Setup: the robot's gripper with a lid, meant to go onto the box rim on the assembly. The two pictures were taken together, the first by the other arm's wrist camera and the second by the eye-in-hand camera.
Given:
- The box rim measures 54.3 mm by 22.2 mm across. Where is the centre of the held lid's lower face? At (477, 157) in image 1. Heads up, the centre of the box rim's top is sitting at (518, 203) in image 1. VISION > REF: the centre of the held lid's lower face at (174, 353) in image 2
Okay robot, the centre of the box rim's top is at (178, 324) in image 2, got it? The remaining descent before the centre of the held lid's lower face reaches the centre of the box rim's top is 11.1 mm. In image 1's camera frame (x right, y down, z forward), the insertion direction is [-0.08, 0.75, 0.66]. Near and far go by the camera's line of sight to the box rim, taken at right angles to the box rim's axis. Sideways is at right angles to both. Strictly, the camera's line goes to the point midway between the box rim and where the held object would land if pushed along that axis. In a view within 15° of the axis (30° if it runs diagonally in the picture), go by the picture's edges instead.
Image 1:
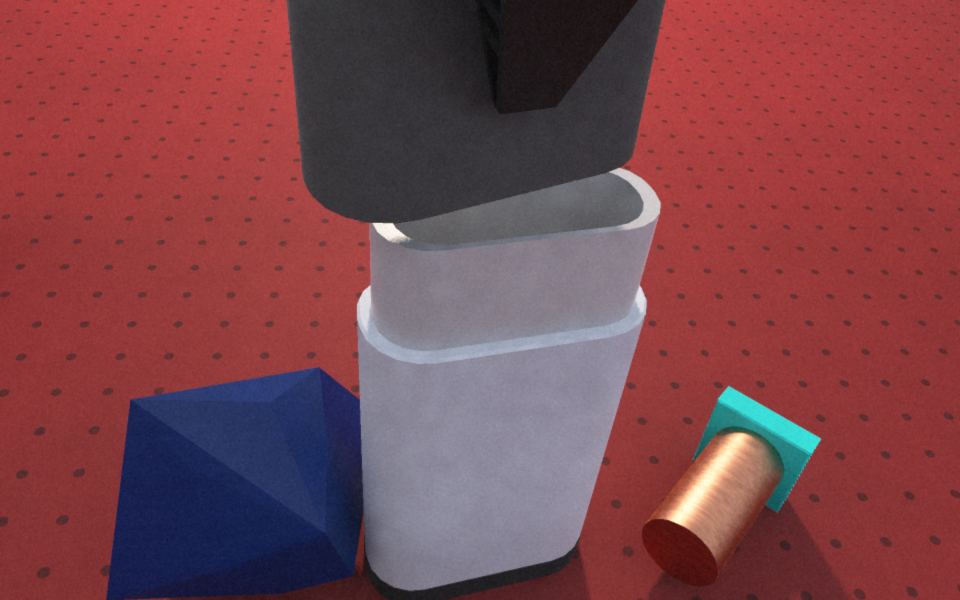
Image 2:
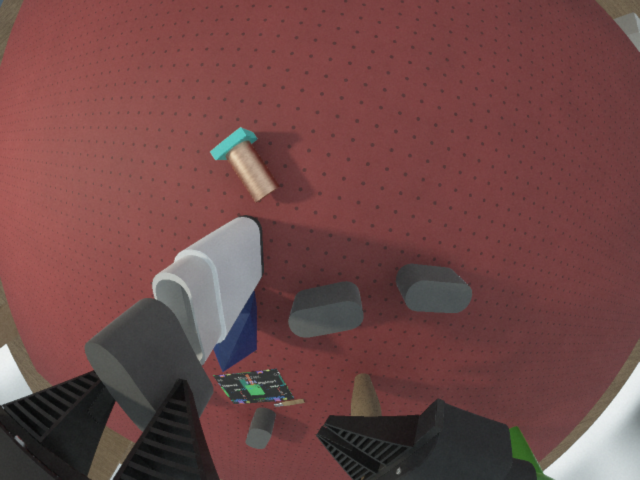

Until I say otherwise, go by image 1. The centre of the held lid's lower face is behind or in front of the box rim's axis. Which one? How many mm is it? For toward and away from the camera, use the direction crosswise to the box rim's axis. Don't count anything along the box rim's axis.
In front, 4.2 mm
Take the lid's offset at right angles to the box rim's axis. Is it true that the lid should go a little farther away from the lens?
Yes
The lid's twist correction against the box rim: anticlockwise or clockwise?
The twist correction is clockwise.
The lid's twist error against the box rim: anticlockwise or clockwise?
The twist error is anticlockwise.
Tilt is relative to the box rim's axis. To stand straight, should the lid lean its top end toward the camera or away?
toward
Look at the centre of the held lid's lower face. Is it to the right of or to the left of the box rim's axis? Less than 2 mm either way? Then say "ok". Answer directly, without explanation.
Left
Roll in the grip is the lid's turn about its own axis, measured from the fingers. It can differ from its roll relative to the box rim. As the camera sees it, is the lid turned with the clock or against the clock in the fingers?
against
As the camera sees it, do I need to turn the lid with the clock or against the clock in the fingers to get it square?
with
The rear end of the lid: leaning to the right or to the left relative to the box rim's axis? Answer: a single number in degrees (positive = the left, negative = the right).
1
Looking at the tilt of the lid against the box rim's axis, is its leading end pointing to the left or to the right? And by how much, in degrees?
Right, 1 degree
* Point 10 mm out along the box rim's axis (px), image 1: (525, 155)
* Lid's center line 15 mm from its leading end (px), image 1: (483, 72)
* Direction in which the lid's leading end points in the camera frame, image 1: [-0.06, 0.77, 0.63]
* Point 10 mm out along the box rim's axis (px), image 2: (168, 336)
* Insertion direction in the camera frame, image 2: [0.05, -0.28, 0.96]
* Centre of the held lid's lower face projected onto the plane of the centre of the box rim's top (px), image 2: (184, 339)
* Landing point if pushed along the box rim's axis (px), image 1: (472, 211)
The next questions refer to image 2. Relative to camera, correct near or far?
Near
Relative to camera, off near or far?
Far
